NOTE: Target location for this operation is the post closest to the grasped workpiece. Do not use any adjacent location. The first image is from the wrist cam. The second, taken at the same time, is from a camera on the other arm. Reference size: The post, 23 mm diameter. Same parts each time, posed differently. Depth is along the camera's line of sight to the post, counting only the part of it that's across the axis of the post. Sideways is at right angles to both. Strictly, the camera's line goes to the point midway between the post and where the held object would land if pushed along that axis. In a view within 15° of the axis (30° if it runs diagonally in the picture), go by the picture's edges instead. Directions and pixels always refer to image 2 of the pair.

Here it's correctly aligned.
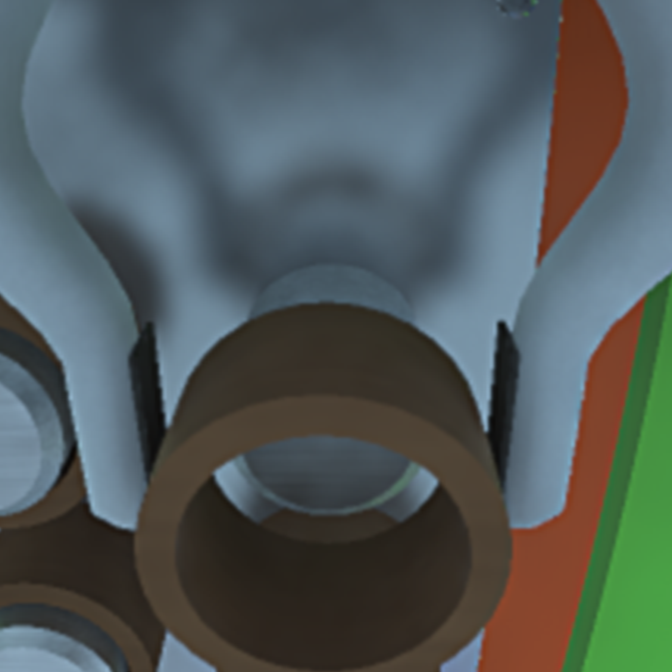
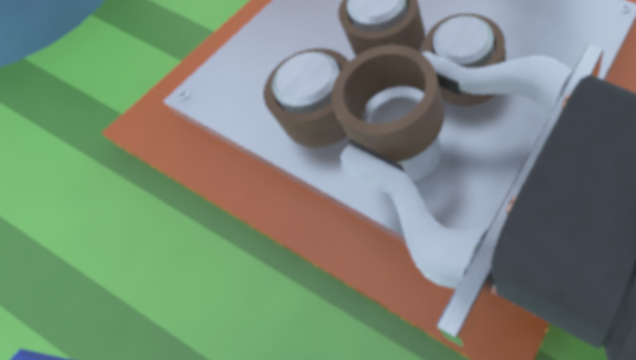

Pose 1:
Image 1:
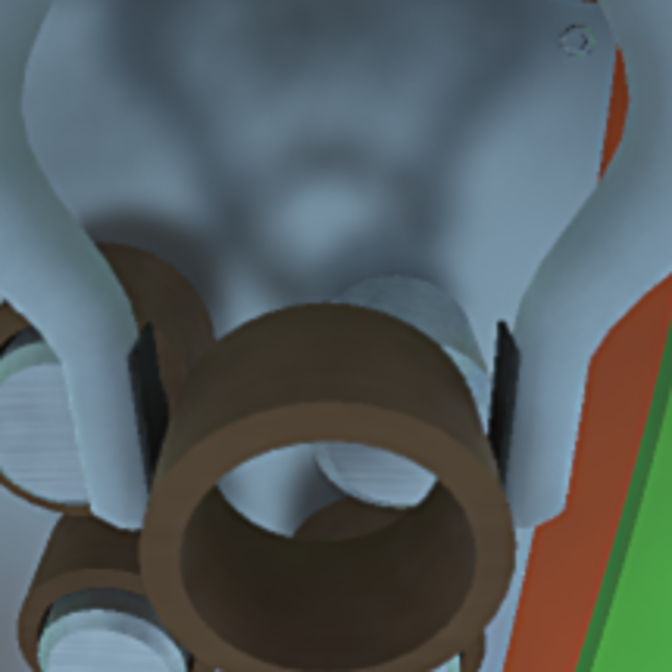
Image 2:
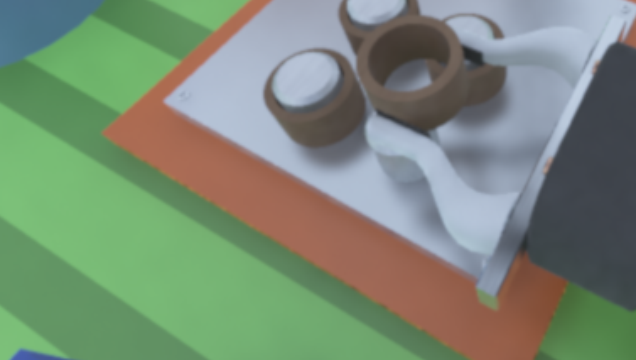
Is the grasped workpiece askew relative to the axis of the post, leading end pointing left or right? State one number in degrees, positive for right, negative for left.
1
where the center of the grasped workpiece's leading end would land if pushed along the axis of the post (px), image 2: (425, 104)
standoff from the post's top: 9.8 mm

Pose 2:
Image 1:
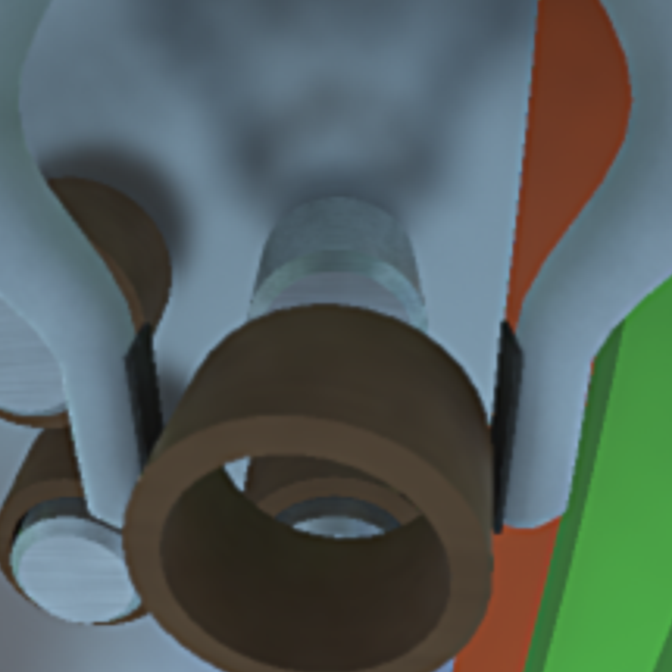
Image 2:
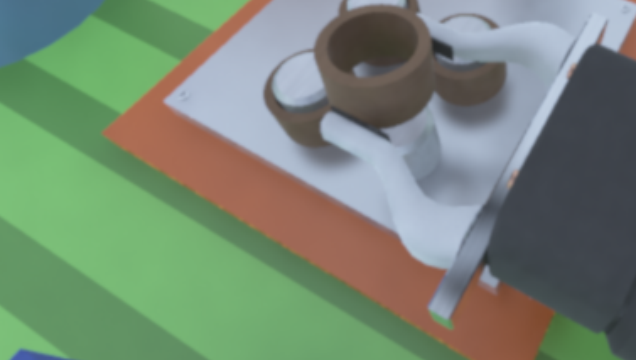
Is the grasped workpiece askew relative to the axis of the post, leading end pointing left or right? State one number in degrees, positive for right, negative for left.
-6
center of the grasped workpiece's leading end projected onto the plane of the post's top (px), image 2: (396, 120)
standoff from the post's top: 21.8 mm

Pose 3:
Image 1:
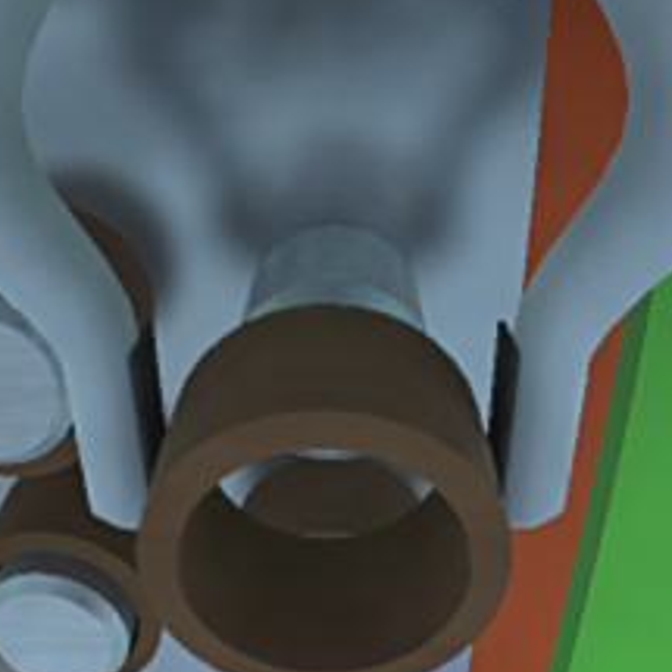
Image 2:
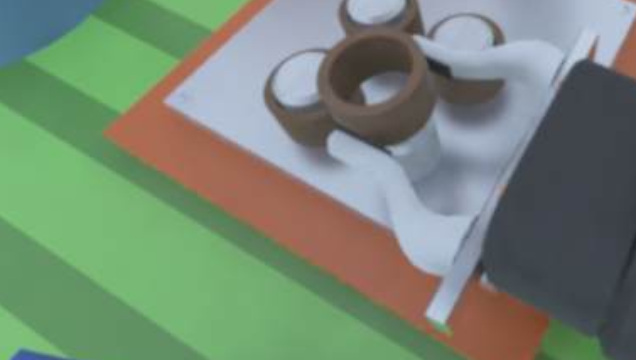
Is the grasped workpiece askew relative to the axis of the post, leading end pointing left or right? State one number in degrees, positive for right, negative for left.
2
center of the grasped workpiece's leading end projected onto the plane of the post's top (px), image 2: (393, 118)
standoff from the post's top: 9.8 mm
